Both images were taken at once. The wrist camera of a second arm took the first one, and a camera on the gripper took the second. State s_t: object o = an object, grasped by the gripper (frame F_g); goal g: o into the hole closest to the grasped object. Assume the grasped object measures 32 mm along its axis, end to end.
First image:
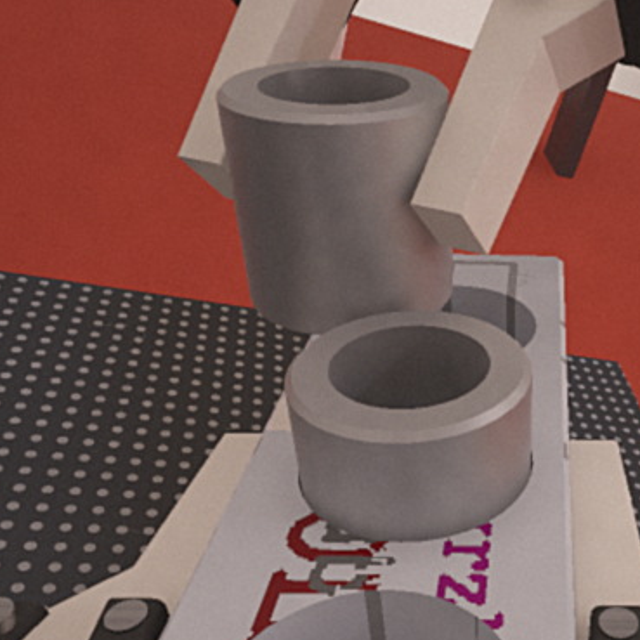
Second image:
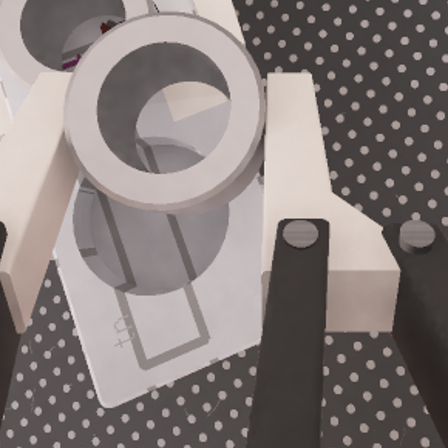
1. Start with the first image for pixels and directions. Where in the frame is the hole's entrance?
(447,324)

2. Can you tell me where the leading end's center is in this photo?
(354,286)

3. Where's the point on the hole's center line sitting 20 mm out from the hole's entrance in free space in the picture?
(442,220)

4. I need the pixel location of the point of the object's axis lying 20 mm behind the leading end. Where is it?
(342,166)

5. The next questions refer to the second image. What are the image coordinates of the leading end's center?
(188,133)

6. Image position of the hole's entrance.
(151,213)

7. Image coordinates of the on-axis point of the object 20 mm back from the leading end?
(174,117)

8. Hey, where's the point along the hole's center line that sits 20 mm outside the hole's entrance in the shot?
(136,212)

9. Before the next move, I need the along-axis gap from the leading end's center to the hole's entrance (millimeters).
13 mm

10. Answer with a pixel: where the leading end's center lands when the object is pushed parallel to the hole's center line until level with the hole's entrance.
(193,140)

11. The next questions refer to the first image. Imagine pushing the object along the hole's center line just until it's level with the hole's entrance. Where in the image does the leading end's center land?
(361,354)

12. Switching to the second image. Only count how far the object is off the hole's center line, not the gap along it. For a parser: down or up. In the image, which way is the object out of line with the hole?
up

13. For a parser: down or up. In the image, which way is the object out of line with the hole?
up

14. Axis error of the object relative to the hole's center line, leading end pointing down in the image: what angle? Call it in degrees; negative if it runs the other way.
0

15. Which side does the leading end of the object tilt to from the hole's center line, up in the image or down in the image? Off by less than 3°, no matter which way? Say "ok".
ok

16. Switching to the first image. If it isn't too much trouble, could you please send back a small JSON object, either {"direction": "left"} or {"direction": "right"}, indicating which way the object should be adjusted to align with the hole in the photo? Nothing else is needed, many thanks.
{"direction": "right"}

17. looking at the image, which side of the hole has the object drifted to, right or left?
left
